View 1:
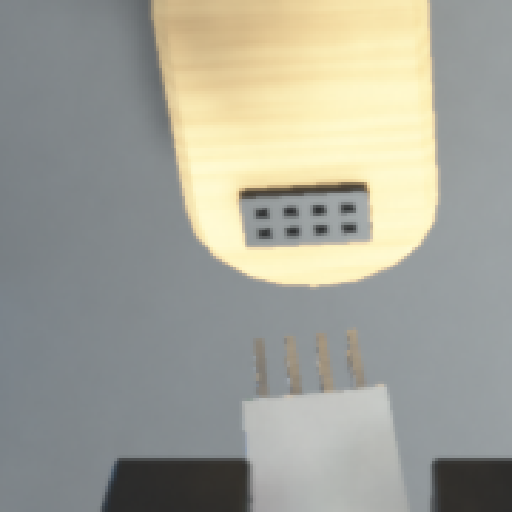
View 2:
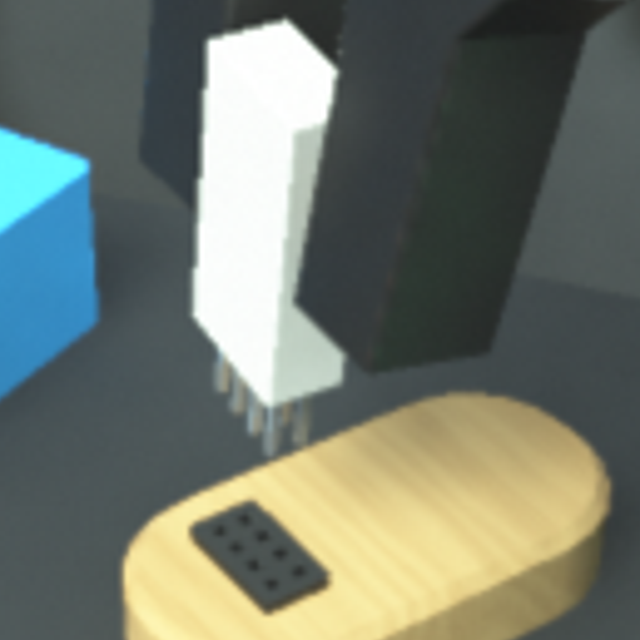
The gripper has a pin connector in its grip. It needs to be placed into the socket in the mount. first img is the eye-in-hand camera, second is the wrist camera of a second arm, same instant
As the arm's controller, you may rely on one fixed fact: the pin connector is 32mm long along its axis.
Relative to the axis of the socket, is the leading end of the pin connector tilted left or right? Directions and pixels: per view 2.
left
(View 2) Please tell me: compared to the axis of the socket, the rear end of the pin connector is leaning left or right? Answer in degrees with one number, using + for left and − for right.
-4
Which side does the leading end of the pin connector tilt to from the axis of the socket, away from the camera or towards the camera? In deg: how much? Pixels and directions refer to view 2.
6° away
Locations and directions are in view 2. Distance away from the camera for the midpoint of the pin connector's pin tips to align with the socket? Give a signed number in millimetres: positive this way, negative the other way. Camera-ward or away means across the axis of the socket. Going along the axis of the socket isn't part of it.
0.0
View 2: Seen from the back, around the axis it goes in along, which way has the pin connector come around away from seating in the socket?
Clockwise
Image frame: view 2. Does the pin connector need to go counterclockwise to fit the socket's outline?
Yes
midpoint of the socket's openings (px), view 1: (305, 221)
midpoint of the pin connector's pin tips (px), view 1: (305, 347)
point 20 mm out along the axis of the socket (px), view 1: (304, 413)
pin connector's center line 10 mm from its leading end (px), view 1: (319, 453)
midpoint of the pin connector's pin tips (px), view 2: (260, 414)
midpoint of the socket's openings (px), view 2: (259, 549)
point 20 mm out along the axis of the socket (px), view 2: (258, 349)
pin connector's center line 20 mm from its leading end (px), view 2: (278, 209)
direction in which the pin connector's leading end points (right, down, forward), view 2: [-0.03, 0.62, 0.78]
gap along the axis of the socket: 13.8 mm
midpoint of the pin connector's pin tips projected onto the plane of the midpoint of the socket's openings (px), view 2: (260, 549)
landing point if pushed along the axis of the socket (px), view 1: (306, 220)
